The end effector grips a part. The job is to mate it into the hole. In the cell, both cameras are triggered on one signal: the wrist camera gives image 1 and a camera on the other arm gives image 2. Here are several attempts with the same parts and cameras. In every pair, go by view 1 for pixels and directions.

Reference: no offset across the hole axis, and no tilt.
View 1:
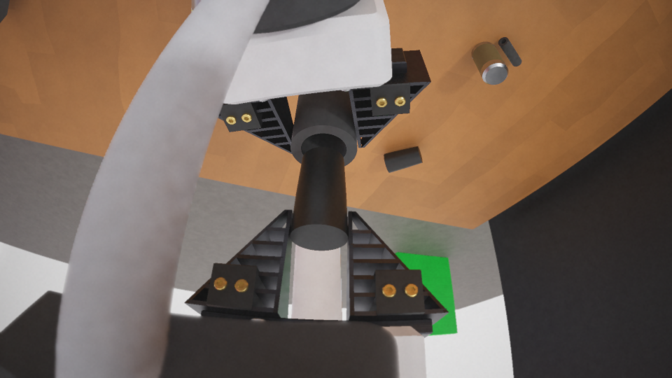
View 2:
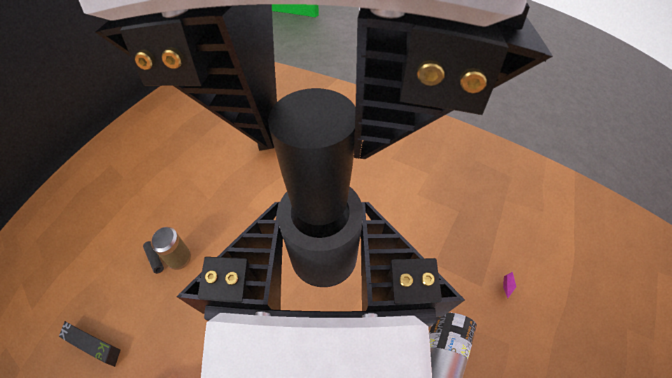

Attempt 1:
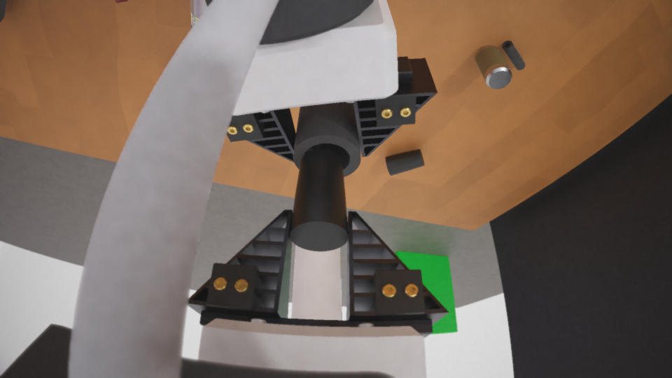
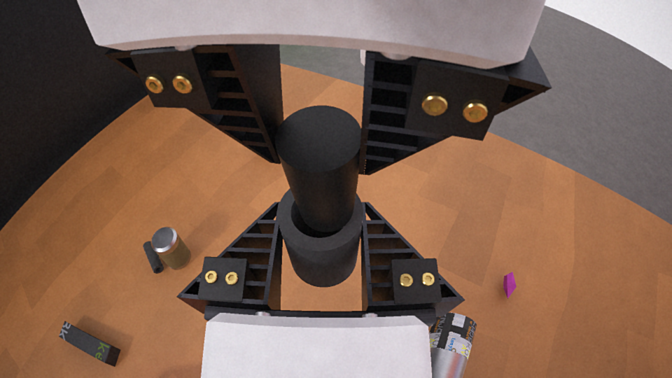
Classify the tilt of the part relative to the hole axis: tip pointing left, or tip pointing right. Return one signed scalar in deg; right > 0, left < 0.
-1
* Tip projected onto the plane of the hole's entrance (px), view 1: (321, 160)
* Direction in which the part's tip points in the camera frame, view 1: [0.00, -0.77, 0.64]
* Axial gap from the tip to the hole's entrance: 2.4 mm

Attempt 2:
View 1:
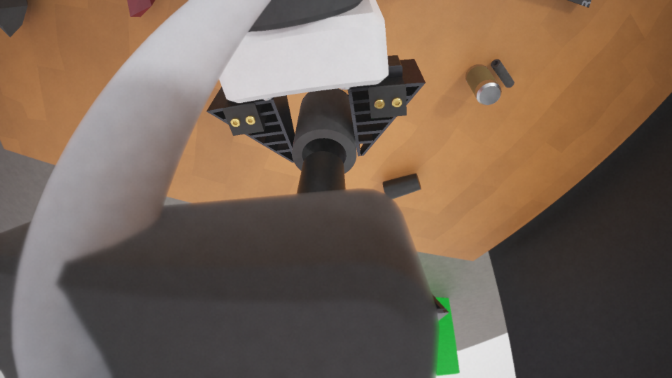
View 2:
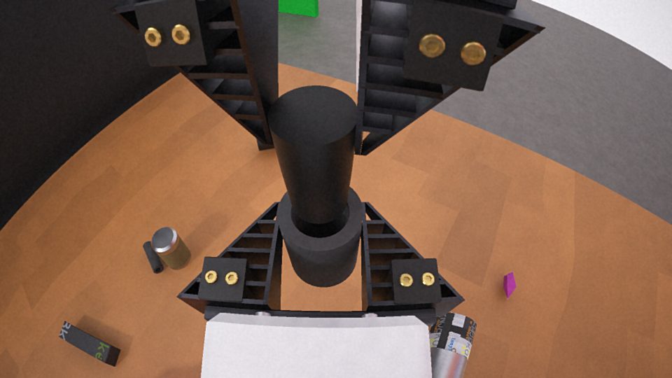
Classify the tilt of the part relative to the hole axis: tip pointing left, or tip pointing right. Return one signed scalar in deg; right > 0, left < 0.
0
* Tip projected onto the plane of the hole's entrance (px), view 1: (324, 155)
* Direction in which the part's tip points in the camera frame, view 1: [0.02, -0.72, 0.69]
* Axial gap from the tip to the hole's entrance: 9.0 mm

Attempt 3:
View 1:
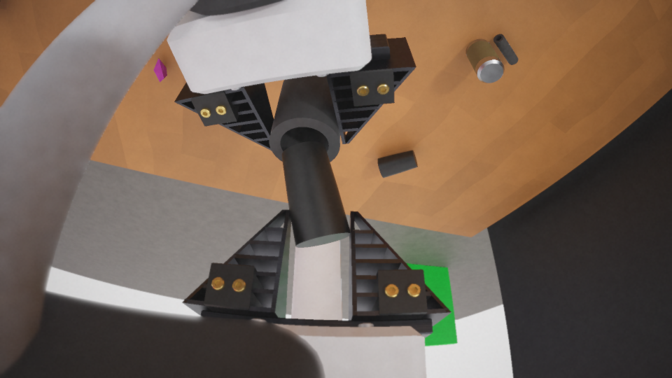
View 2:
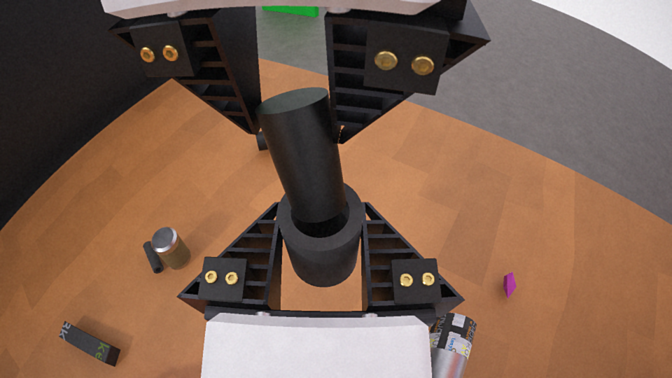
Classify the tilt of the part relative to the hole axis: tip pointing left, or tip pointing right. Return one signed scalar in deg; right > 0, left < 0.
-17
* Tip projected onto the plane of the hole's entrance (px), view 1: (304, 145)
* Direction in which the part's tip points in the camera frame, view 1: [-0.23, -0.93, 0.29]
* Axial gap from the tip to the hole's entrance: 4.6 mm
